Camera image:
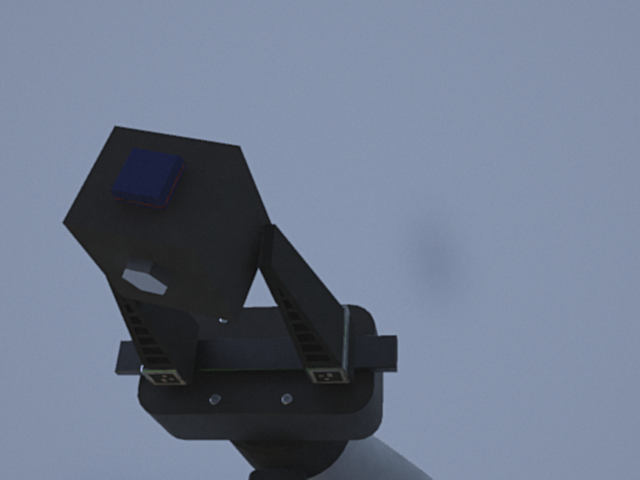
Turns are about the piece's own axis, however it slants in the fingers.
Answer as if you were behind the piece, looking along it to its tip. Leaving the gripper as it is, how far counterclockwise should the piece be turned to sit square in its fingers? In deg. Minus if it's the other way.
-14.8
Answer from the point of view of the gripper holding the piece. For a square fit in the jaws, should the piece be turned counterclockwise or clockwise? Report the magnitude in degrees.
clockwise, 14.8°
